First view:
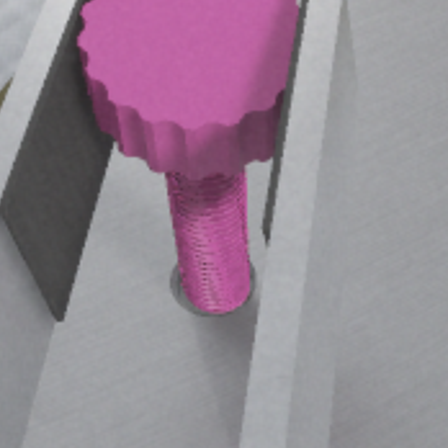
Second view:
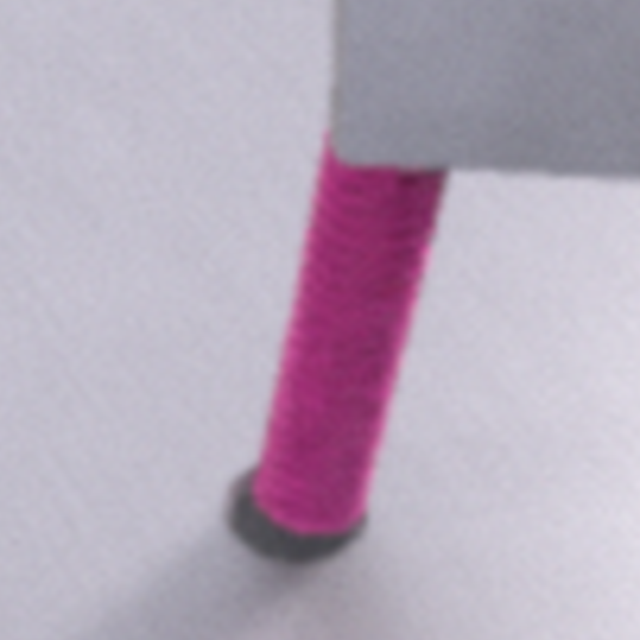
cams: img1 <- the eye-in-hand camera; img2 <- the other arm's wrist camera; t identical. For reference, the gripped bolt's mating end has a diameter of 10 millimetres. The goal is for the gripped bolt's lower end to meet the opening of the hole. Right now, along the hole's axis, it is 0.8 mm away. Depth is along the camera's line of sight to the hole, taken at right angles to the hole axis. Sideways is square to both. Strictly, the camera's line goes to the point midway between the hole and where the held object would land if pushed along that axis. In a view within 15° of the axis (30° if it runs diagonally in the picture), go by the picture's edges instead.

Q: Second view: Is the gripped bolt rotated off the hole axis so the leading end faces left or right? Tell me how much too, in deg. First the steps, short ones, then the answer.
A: Leading end at (309, 498)
30 mm back along its center line: (377, 199)
If it were straight, that would be at (334, 221)
The difference has a component of 40.9 px right
At about 13.38 px/mm, that's 40.9 / 13.38 = 3.1 mm
Its top leans asin(3.1 / 30) = 6° that way, so its leading end points left
=> Left, 6°

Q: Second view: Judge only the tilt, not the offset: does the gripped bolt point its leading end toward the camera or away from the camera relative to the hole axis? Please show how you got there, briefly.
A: If it were straight, the gripped bolt would be seen about 43° from end-on
It's seen about 50° from end-on
Its top leans 50 - 43 = 7° away from the camera, so its leading end points toward the camera
=> Toward

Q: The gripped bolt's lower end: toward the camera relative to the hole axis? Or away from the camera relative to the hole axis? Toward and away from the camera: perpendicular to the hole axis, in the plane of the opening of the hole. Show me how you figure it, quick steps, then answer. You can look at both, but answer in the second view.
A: The second view: leading end at (309, 498), hole at (295, 509)
The first view: leading end at (216, 283), hole at (213, 280)
Let g be the gap along the axis, d the offset away from the second view's camera, and s the offset to the right in the second view
s ≈ 1.1 mm
In the second view it looks 1.1 mm out along the axis: 0.68 g + 0.73 d = 1.1
In the first view it looks 0.3 mm across the axis (right is positive): 0.94 d - 0.35 s = 0.3
Solving: g = 0.8 mm, d = 0.7 mm
=> Away

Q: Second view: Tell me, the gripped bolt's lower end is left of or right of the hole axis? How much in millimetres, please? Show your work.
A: Leading end at (309, 498), hole at (295, 509)
Gap along the axis ≈ 0.8 mm
Pushed straight in, it lands at (308, 504)
Its miss has a component of 12.4 px right
Scale that way ≈ 11.61 px/mm
Offset = 12.4 / 11.61 = 1.1 mm
=> Right, 1.1 mm
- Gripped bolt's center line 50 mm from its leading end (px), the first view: (198, 91)
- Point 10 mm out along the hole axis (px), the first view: (202, 243)
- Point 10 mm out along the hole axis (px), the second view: (302, 427)
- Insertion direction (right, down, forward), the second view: [-0.03, 0.64, 0.77]
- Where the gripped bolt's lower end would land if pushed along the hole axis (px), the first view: (217, 286)

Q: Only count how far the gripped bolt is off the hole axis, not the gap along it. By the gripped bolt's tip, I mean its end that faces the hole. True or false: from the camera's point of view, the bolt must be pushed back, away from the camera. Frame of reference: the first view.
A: True

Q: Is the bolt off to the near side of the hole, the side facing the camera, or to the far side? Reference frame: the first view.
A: near
